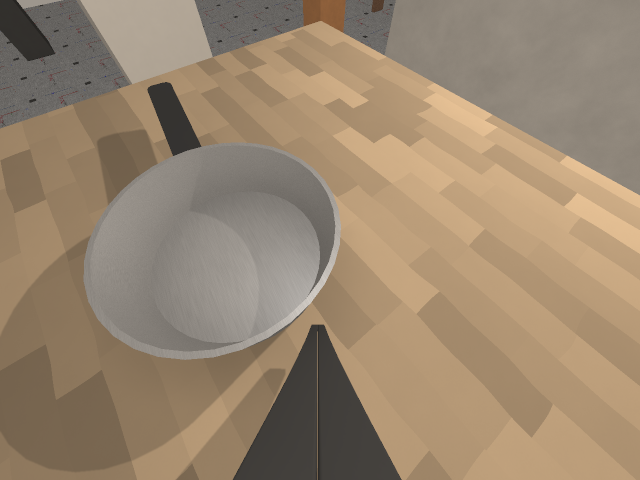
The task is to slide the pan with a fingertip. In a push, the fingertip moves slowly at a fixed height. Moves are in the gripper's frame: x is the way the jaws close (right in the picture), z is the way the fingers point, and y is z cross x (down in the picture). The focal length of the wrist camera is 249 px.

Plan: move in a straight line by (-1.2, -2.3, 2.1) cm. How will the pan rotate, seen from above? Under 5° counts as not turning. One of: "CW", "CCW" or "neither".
CCW
